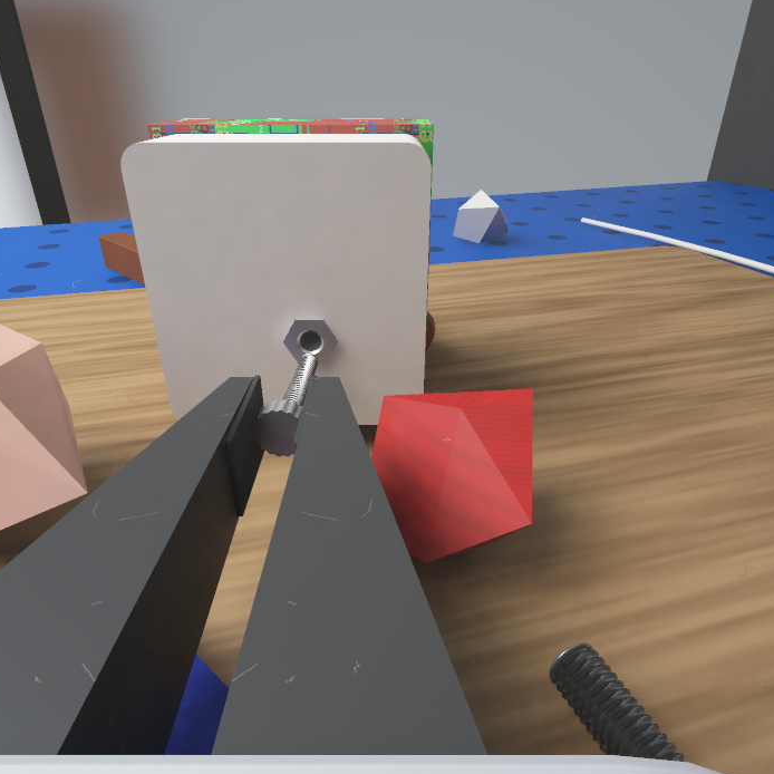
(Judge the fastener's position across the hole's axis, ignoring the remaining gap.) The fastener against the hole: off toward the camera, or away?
away
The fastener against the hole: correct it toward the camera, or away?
toward the camera
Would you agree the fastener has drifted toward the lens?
No
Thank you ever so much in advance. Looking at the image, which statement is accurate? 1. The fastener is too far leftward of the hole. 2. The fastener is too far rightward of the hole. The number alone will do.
2
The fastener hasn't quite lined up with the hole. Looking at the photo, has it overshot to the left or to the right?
It has overshot to the right.
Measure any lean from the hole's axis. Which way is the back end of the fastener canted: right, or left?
It's canted left.
